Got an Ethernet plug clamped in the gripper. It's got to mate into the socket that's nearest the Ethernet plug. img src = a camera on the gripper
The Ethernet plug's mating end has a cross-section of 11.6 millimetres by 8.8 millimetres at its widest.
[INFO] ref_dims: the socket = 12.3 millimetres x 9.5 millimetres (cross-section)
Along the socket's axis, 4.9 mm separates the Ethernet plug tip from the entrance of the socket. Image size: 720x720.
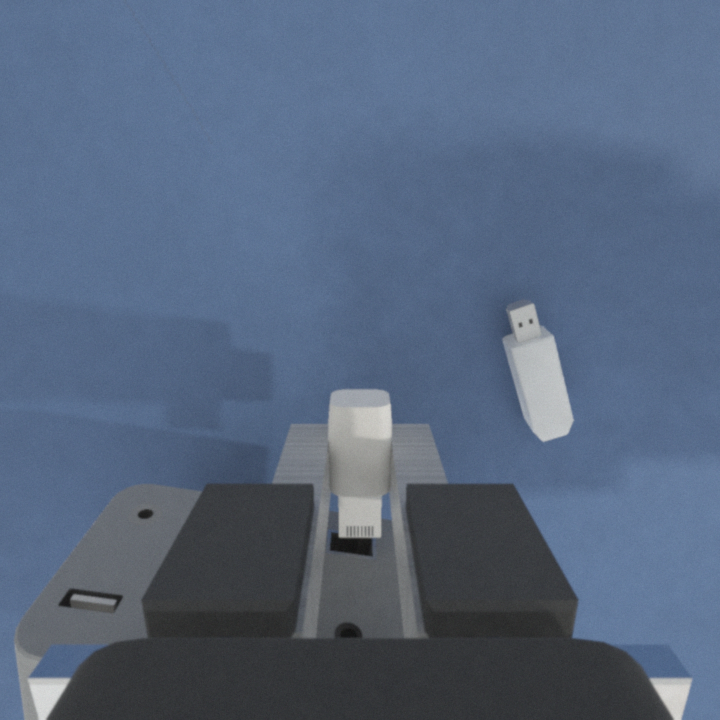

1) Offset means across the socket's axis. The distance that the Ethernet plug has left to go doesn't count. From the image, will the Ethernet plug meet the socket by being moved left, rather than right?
Yes
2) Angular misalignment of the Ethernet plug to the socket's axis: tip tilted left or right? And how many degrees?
11° right
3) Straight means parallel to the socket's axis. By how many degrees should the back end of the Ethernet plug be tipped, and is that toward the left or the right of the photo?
11°, toward the right.
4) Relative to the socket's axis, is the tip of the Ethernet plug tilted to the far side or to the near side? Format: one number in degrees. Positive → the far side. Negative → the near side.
-3
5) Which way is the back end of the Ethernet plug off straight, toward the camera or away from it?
Away from the camera, by 3°.
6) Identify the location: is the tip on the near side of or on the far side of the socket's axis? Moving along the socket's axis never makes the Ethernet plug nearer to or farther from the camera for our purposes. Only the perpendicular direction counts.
Far side
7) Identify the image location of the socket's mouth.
(351, 544)
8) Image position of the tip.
(359, 530)
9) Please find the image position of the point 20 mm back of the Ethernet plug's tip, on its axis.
(359, 468)
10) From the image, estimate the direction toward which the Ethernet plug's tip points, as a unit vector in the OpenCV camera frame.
[0.00, 0.95, 0.30]
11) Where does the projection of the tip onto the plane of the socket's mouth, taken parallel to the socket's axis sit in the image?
(356, 543)
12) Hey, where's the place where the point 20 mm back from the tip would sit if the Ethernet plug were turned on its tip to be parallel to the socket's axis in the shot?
(373, 472)
